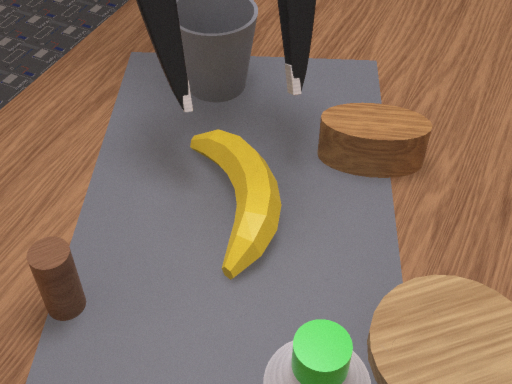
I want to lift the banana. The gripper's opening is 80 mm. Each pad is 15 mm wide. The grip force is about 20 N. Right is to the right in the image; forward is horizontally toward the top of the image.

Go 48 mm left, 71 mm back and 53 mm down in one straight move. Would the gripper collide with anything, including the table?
Yes
